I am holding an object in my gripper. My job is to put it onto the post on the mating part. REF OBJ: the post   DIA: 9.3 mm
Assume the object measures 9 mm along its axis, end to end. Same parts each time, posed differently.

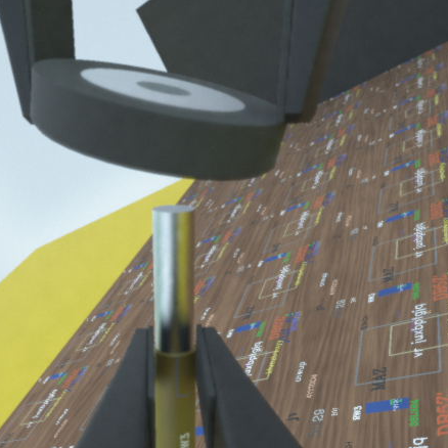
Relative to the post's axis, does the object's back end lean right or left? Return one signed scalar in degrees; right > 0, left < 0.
11
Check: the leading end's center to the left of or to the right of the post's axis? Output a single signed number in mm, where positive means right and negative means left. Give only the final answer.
-3.5
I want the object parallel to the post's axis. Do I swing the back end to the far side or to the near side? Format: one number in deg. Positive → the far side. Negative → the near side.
10
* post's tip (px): (173, 208)

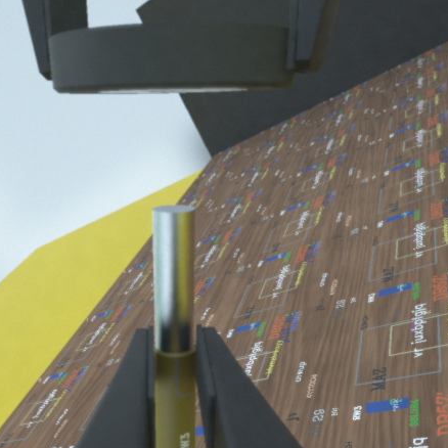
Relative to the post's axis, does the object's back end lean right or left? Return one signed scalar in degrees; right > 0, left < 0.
0
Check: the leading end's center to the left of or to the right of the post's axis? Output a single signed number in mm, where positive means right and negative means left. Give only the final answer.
0.0
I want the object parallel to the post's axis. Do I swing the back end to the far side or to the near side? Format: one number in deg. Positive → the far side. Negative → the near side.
0
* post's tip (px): (173, 208)

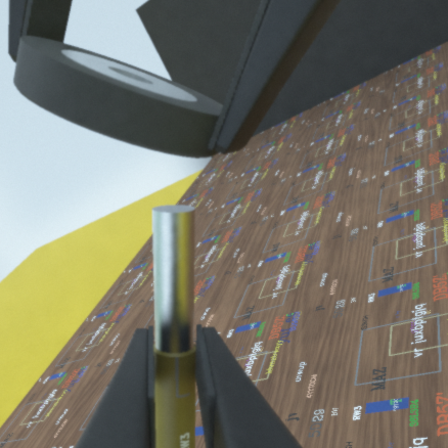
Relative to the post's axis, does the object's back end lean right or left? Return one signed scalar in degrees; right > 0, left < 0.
19
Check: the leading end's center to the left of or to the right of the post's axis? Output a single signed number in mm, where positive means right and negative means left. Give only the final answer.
-11.4
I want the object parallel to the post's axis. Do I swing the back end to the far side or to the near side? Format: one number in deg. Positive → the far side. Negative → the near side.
8
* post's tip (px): (173, 208)

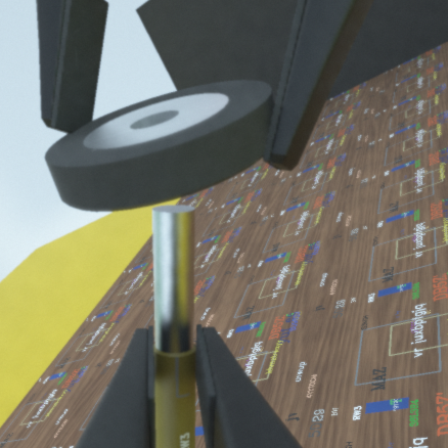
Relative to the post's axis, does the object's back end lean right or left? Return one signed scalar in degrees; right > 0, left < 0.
-14
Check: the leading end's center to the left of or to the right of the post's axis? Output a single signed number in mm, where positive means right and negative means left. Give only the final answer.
-1.5
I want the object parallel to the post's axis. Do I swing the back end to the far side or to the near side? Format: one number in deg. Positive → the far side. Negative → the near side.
11
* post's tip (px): (173, 208)

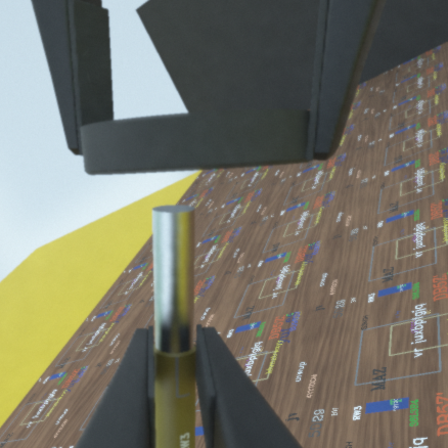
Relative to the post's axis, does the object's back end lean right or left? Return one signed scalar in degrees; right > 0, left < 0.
-2
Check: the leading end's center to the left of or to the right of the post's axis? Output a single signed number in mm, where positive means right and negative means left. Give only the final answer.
5.0
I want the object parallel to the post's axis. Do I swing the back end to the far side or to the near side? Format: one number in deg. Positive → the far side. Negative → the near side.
-5
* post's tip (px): (173, 208)

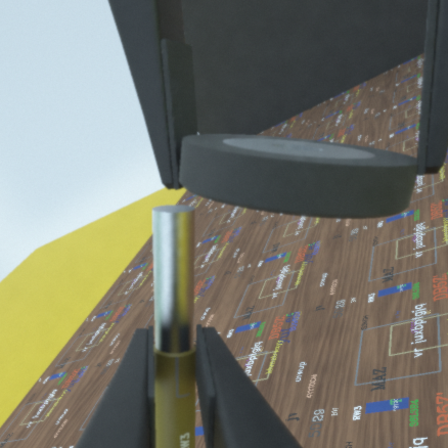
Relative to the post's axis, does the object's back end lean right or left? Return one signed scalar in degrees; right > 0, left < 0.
5
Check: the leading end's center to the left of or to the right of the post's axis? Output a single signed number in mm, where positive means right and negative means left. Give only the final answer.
24.4
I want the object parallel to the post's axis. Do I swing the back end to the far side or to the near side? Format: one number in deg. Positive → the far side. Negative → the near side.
1
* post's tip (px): (173, 208)

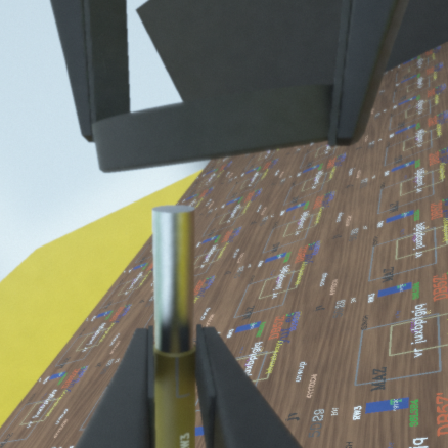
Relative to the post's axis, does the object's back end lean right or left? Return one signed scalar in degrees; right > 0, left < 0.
-7
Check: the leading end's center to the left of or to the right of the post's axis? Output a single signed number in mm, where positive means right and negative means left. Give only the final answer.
8.7
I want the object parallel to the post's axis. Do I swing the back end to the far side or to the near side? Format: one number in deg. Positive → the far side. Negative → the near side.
-4
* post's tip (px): (173, 208)

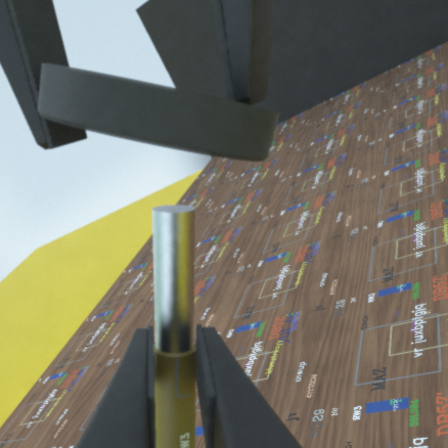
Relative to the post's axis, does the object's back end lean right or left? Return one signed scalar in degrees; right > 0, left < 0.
12
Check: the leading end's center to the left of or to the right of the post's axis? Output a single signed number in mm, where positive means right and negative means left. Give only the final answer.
-3.8
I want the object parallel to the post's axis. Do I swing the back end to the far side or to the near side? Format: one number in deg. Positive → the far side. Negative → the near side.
0
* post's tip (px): (173, 208)
